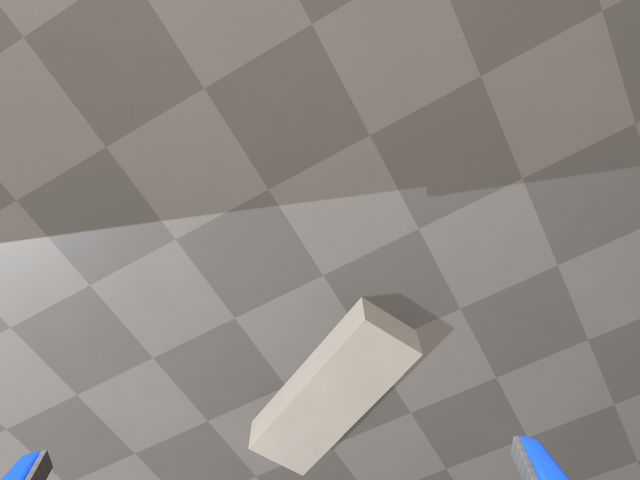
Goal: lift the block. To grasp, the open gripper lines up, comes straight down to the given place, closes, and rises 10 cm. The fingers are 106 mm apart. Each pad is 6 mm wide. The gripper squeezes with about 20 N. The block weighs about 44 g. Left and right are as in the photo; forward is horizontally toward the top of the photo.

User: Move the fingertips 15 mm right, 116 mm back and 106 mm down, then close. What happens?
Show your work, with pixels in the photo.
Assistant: Open fingertips: [223, 454] and [434, 447]
Their height above the table: 6 mm
Way in: clear.
The fingers overlap it by 11 mm from their tips.
They meet a corner or a slope.
That's too steep for friction to hold.
Answer: It slips out as the fingers close.

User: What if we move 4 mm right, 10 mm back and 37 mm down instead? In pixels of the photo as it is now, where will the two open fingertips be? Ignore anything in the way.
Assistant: [125, 382] and [478, 371]

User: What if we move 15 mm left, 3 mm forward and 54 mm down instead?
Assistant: [75, 314] and [410, 303]

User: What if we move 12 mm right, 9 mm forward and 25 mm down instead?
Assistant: [130, 355] and [530, 343]
